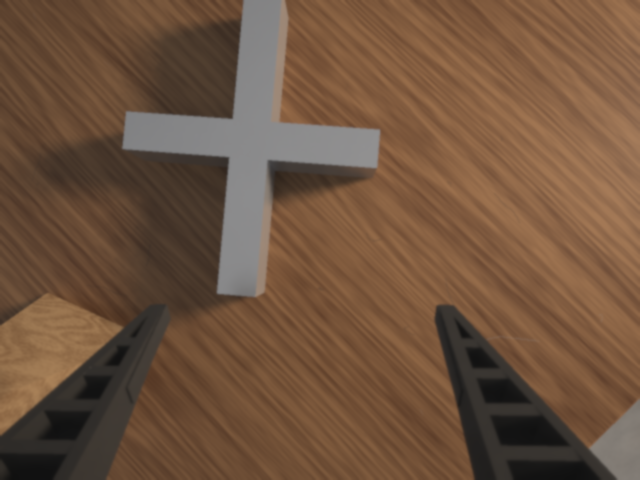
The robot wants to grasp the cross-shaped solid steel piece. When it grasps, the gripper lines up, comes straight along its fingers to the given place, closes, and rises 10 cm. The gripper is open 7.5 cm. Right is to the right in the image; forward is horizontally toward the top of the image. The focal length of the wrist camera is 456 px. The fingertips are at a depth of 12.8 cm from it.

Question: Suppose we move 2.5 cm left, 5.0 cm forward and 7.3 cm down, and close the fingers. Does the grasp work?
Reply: Yes.

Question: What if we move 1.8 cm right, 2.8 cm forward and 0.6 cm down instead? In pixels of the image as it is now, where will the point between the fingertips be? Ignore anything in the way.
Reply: (363, 213)

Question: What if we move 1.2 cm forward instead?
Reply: (300, 269)

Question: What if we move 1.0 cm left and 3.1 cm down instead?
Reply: (278, 301)

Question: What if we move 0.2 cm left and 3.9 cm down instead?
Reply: (302, 299)

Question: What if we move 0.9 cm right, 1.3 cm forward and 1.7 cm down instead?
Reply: (332, 266)

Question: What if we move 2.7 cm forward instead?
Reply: (300, 217)

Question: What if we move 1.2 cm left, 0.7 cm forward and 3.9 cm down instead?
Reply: (275, 280)

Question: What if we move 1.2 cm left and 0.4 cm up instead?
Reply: (255, 313)
